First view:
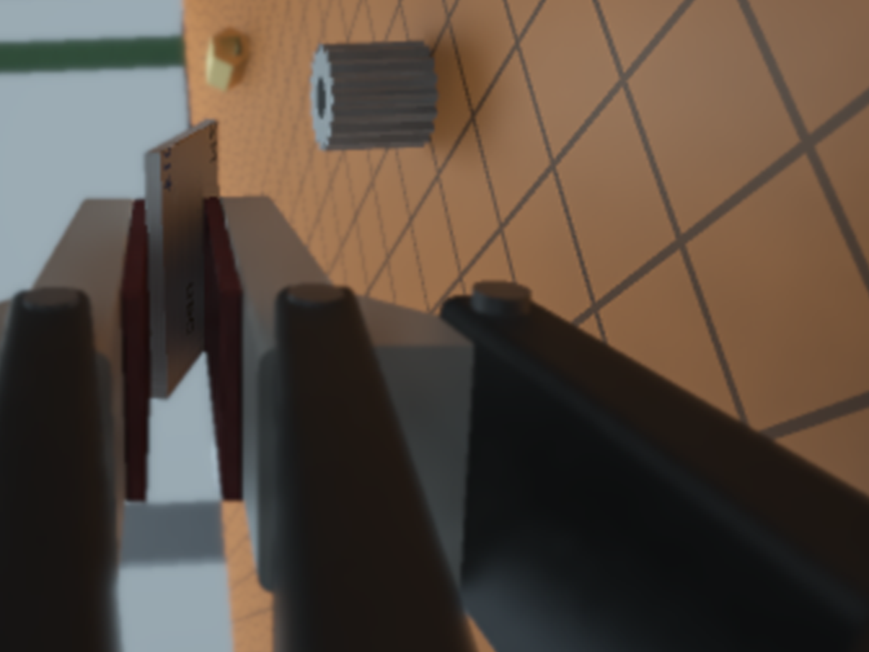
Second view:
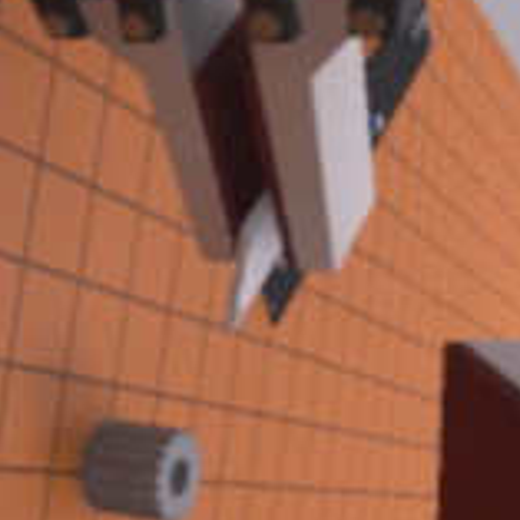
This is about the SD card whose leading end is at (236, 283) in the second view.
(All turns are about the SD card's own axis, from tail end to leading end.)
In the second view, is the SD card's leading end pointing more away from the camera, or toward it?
Toward
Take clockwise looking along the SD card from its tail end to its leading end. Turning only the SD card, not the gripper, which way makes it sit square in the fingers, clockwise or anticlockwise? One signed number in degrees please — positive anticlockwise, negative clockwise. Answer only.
-20
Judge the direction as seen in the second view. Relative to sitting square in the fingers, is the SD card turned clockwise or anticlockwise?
Clockwise
